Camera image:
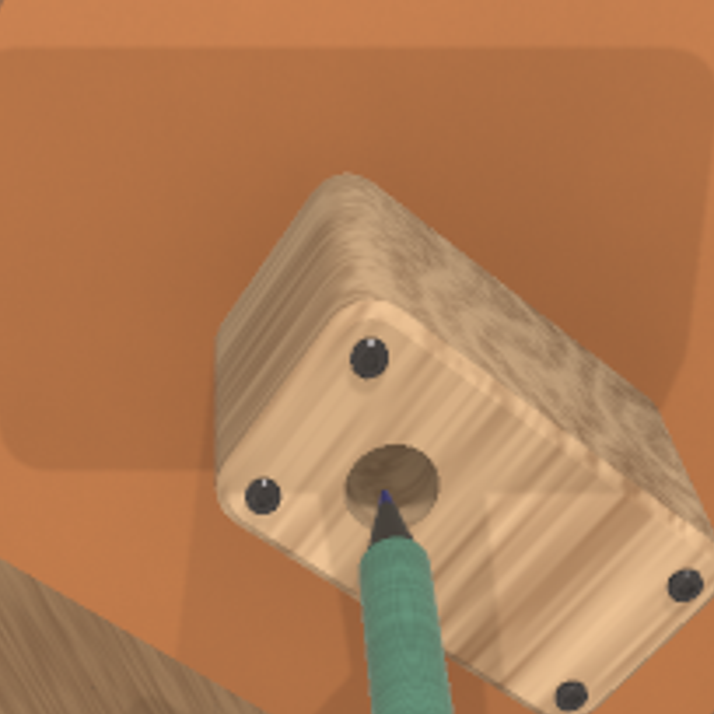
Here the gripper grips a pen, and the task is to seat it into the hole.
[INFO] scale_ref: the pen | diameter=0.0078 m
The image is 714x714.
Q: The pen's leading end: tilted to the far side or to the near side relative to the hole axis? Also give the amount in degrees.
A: near side, 1°

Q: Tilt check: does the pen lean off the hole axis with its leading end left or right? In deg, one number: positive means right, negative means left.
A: 1

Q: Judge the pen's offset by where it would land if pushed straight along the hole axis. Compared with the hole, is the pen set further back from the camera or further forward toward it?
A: Further forward

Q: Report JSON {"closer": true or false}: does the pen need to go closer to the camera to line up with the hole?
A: {"closer": false}

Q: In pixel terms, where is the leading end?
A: (384, 492)

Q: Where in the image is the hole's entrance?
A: (391, 489)

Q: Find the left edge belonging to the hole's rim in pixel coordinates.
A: (344, 499)

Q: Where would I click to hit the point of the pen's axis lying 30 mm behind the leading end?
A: (403, 642)

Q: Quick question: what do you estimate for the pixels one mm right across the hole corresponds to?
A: 8.7

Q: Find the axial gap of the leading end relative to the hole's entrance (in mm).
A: 2 mm

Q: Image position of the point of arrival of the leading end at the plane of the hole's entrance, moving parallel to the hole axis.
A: (383, 483)

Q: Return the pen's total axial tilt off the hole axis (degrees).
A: 2°
